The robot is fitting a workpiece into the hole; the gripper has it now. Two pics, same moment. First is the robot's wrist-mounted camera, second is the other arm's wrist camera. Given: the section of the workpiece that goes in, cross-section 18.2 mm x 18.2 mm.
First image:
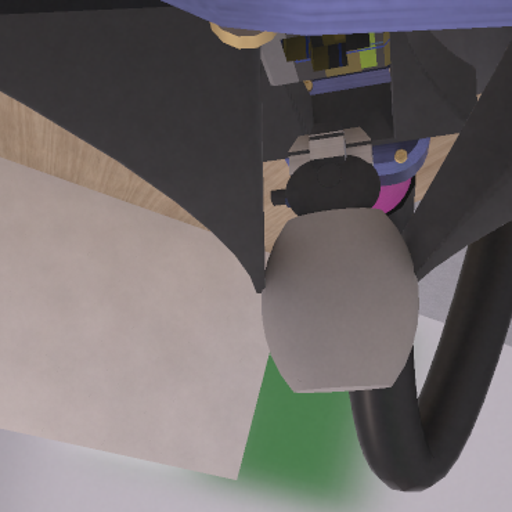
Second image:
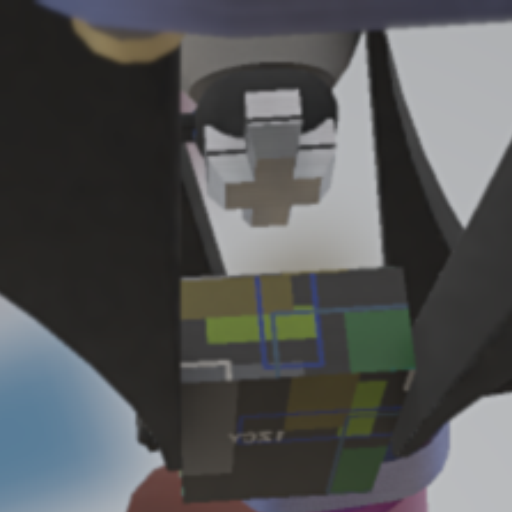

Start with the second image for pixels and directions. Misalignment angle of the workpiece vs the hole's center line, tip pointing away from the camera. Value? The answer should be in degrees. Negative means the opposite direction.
0.0
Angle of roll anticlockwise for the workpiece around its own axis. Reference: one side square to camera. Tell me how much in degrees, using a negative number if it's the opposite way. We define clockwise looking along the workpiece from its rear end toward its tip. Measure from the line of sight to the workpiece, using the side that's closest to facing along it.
7.9
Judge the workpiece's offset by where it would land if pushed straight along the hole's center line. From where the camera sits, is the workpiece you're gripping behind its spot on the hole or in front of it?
In front
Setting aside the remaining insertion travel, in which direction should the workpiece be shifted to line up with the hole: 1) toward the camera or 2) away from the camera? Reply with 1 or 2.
2
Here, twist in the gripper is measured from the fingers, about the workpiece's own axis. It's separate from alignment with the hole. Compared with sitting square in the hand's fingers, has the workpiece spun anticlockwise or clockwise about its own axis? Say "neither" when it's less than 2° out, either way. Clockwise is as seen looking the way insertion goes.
Anticlockwise
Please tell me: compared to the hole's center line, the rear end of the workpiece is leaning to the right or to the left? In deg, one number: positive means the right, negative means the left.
-0.2
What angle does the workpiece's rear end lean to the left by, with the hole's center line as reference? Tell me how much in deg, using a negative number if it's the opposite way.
0.2
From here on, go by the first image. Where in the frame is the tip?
(330, 137)
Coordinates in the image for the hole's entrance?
(325, 43)
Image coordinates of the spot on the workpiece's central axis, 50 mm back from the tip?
(340, 356)
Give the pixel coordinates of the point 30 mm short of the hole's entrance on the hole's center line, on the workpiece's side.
(332, 173)
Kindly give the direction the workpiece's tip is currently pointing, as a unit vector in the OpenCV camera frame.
[-0.04, -1.00, 0.07]
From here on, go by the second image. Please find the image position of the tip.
(272, 193)
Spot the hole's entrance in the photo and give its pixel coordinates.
(284, 329)
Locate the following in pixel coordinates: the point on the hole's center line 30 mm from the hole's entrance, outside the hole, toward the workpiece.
(267, 153)
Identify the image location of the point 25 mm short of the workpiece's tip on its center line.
(258, 53)
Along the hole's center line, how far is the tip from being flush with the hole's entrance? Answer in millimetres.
20.2 mm
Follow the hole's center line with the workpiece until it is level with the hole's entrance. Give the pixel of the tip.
(284, 316)
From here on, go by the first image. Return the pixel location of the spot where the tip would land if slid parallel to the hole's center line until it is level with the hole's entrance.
(326, 52)
